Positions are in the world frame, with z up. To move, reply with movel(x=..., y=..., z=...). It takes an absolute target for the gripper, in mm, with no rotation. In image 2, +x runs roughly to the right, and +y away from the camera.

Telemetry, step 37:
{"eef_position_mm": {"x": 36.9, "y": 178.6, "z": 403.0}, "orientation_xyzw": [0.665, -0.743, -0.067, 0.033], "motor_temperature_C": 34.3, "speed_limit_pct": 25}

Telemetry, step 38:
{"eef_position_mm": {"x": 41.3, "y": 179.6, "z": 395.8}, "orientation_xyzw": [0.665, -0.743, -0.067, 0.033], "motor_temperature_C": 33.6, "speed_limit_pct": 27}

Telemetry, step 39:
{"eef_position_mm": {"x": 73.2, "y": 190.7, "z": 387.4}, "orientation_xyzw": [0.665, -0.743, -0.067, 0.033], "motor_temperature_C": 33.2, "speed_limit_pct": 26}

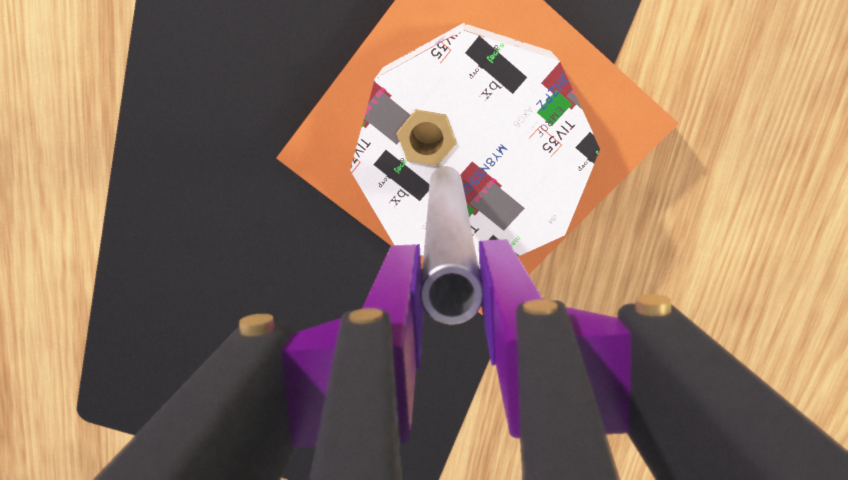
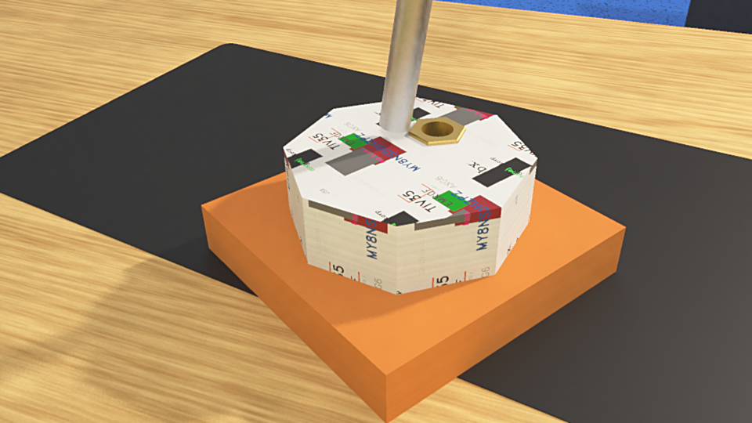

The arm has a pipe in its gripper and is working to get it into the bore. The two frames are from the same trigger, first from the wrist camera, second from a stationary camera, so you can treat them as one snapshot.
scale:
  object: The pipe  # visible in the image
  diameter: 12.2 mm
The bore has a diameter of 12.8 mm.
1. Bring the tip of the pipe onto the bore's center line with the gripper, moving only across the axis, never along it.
movel(x=89.8, y=195.4, z=387.4)
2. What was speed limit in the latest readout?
26%
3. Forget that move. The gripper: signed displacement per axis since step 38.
{"x": 31.9, "y": 11.1, "z": -8.4}
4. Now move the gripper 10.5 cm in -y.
movel(x=73.2, y=85.7, z=387.4)
